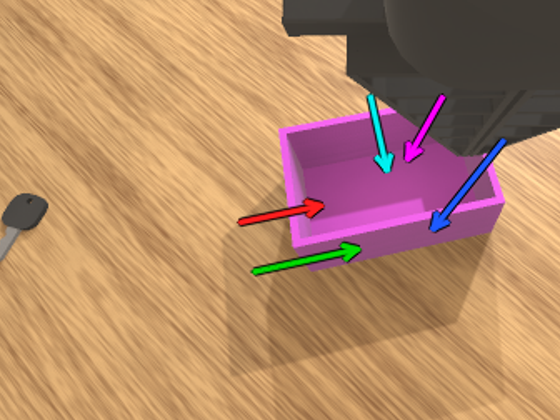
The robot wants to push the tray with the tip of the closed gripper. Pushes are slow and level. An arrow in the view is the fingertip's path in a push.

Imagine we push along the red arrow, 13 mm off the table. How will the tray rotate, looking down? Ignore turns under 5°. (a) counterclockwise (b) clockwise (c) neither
c
